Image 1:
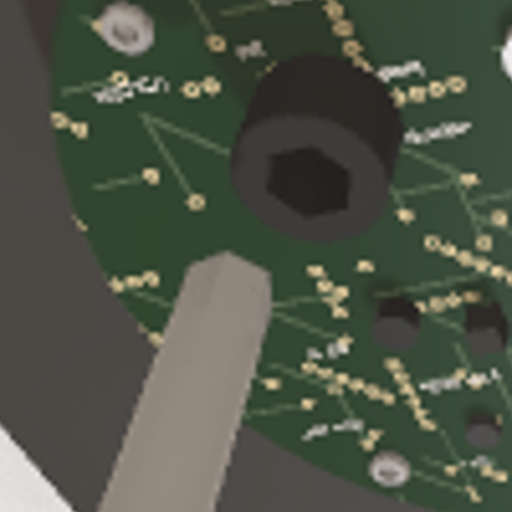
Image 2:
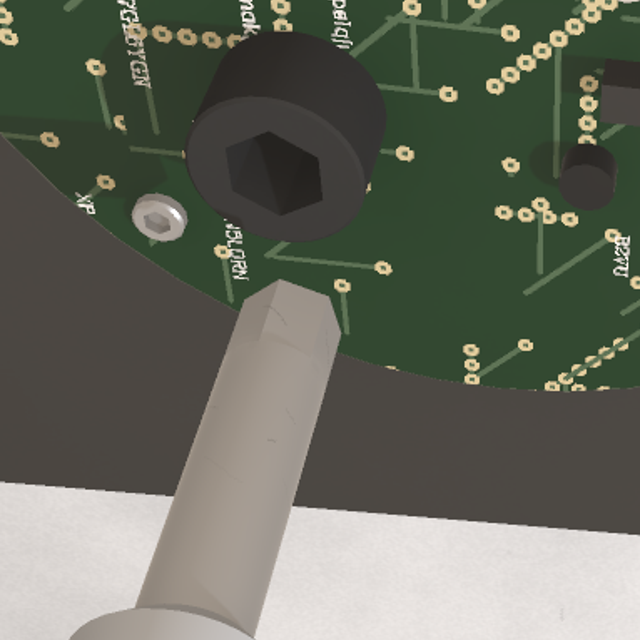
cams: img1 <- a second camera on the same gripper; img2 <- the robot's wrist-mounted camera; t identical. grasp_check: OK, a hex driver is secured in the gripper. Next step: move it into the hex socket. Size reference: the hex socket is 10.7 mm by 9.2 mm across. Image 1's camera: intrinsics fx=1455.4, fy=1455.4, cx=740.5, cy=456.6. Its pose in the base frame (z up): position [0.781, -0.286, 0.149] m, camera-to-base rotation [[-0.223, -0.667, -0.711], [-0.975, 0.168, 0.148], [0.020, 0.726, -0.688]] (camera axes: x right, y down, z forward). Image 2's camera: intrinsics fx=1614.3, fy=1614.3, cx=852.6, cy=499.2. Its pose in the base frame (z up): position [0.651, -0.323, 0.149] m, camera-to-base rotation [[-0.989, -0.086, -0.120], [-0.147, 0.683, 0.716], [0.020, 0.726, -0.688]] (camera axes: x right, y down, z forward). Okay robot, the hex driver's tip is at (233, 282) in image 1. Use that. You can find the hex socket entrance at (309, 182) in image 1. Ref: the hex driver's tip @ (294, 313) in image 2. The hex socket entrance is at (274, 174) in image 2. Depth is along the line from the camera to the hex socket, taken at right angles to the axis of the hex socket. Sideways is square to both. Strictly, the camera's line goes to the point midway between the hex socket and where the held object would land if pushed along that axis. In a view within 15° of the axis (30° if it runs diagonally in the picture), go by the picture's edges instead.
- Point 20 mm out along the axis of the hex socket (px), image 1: (274, 294)
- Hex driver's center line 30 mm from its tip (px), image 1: (168, 477)
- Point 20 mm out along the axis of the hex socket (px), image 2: (227, 298)
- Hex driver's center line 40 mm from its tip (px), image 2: (197, 614)
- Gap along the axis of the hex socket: 11 mm
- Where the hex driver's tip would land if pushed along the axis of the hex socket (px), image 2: (317, 244)
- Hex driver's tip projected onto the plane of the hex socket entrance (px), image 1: (254, 220)
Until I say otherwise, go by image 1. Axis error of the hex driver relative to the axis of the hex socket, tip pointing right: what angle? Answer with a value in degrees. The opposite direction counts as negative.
0
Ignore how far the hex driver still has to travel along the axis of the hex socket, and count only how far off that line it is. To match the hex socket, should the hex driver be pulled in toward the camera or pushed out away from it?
Pulled in
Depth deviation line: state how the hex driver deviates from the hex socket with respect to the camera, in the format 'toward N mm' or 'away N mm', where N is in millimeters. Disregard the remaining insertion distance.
away 8 mm
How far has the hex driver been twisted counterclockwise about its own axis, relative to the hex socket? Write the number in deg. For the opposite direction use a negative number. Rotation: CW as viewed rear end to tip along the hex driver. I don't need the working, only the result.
10
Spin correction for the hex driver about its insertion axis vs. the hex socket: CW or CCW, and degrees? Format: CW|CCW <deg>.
CW 10
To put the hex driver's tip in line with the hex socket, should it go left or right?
Right
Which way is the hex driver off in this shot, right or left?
It's off to the left.
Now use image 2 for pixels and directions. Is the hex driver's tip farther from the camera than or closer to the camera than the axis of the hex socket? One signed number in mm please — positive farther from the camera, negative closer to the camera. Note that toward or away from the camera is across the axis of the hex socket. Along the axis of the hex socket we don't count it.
7
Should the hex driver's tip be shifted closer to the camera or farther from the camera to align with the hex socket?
Closer
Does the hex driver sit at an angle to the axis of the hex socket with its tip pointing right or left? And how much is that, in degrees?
0 degrees
